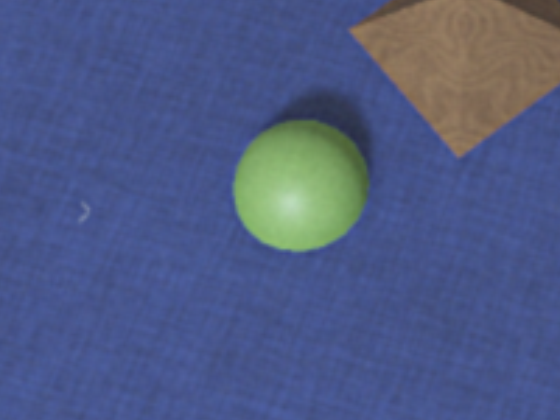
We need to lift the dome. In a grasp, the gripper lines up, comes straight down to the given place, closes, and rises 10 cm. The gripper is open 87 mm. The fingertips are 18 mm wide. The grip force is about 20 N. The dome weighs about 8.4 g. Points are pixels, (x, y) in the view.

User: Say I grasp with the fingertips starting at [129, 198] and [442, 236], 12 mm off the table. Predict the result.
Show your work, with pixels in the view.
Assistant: Way in: clear.
The fingers overlap it by 6 mm from their tips.
They meet a corner or a slope.
That's too steep for friction to hold.
Answer: It slips out of the fingers as they lift.
